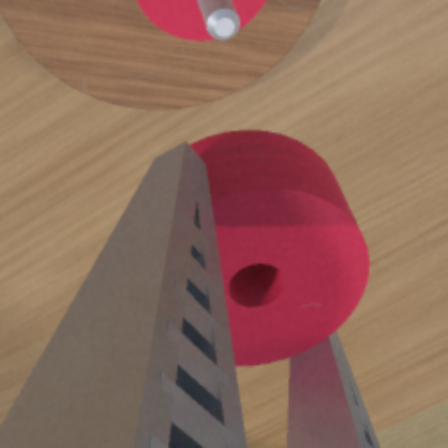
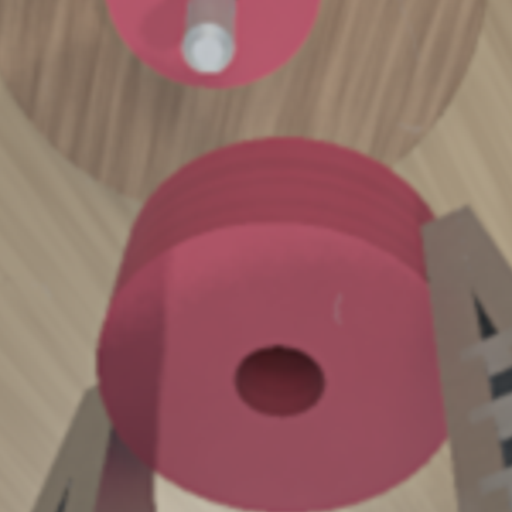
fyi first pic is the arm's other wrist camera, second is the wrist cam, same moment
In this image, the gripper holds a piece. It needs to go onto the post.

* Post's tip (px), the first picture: (224, 27)
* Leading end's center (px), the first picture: (239, 220)
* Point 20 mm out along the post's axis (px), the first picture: (245, 80)
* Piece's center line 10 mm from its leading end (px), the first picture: (250, 263)
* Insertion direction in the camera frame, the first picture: [-0.20, -0.65, 0.73]
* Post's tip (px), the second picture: (207, 52)
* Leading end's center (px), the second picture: (287, 283)
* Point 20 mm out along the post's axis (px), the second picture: (202, 118)
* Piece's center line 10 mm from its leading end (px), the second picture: (282, 347)
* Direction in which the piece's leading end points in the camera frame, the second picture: [0.05, -0.57, 0.82]
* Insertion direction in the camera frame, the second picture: [-0.02, -0.54, 0.84]
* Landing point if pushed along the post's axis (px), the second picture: (278, 95)
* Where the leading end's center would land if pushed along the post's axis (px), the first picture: (196, 72)
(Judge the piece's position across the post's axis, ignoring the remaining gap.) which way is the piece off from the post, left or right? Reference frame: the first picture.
left
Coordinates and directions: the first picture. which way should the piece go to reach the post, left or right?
right
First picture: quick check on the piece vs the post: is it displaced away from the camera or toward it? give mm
away from the camera, 7 mm
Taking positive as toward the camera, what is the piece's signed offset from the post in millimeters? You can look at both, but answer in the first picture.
-7 mm
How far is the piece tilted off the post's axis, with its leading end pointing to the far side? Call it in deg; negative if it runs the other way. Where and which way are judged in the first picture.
4
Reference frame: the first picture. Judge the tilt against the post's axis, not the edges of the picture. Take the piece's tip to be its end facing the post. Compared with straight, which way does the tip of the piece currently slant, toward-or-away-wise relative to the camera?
Away from the camera
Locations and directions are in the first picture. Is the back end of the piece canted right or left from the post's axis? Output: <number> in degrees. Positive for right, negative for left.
-1
